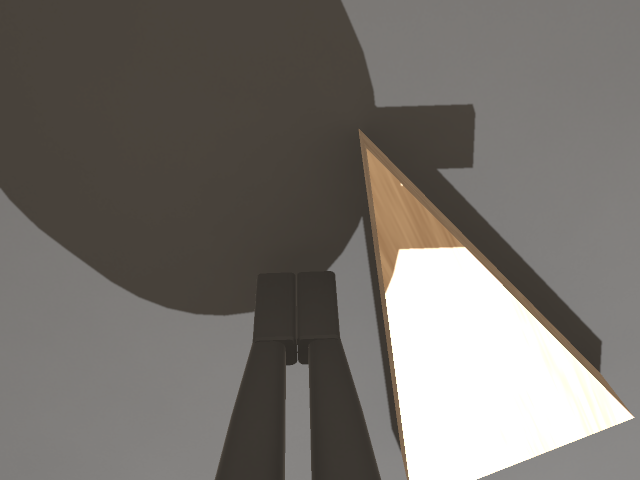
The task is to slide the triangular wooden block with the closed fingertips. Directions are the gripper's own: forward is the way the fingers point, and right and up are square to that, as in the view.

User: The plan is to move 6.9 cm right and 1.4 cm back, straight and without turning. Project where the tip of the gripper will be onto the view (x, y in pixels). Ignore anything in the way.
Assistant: (604, 318)

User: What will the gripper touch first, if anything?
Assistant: The triangular wooden block
